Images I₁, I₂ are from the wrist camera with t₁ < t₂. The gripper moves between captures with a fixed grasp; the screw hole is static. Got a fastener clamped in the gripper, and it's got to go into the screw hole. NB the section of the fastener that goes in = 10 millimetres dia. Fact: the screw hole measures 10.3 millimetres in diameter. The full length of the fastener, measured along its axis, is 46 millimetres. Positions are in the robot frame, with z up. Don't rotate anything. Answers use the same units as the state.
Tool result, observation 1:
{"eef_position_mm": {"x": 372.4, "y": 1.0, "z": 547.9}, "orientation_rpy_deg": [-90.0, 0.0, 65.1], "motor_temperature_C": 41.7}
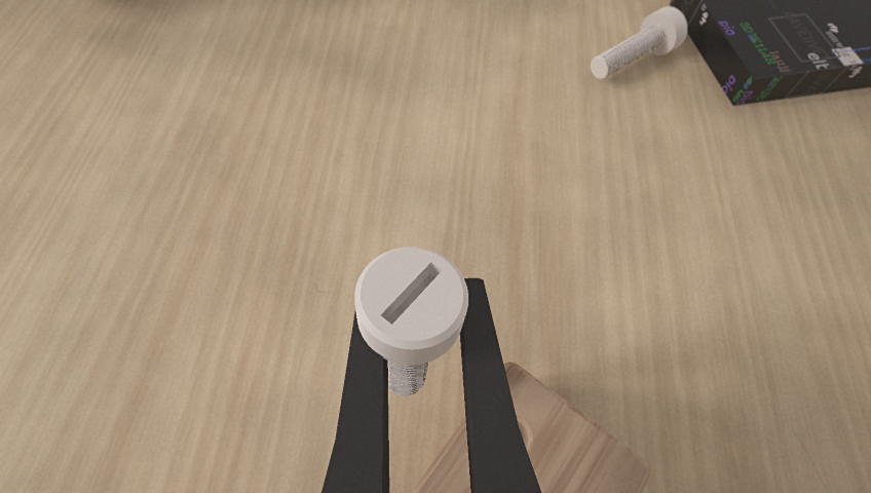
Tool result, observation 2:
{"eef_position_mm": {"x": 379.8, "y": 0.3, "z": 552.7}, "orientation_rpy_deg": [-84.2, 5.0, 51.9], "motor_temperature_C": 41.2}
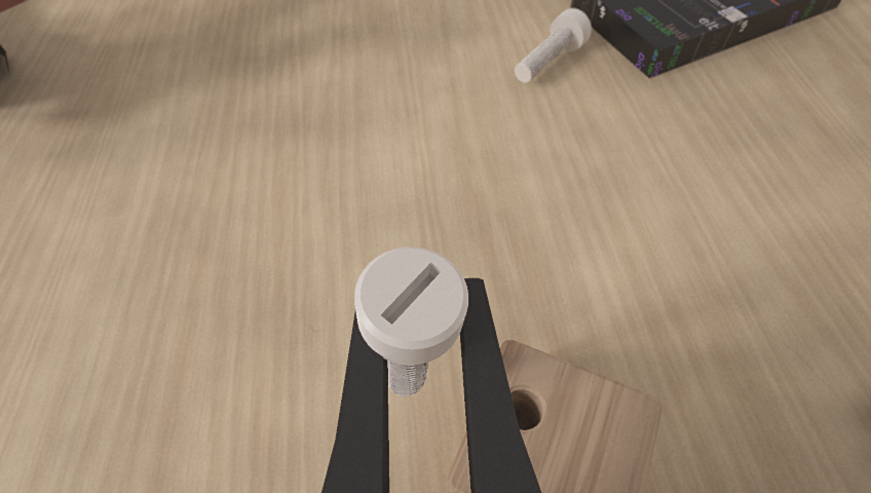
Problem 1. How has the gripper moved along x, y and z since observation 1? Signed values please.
{"x": 7.4, "y": -0.7, "z": 4.8}
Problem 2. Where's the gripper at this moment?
{"x": 379.8, "y": 0.3, "z": 552.7}
